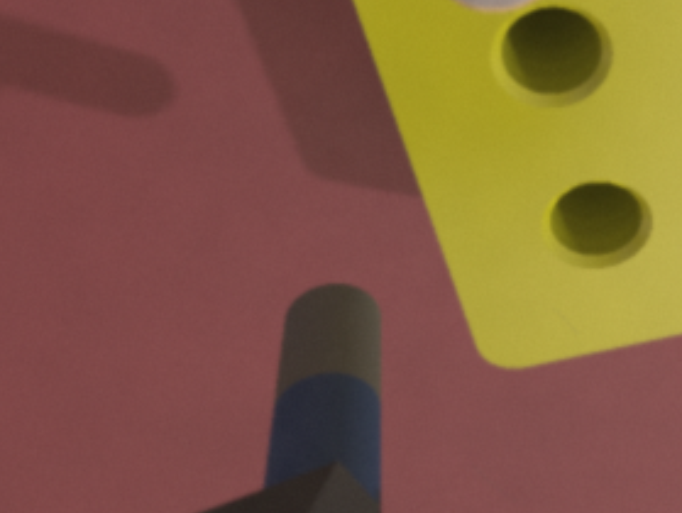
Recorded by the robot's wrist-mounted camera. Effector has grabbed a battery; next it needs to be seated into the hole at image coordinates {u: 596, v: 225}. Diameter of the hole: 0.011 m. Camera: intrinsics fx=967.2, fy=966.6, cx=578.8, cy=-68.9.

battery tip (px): (333, 318)
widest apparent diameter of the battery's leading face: 93 px
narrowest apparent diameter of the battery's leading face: 71 px
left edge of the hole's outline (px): (550, 224)
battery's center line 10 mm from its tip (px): (328, 389)
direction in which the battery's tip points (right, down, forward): [-0.19, -0.35, 0.92]
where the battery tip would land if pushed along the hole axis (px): (341, 279)
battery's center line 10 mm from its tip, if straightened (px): (317, 393)

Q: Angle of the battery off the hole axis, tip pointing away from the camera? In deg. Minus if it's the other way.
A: 3

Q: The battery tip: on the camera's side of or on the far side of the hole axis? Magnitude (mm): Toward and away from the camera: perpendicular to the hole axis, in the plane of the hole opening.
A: 8.9 mm to the far side

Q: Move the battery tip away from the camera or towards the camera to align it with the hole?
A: towards
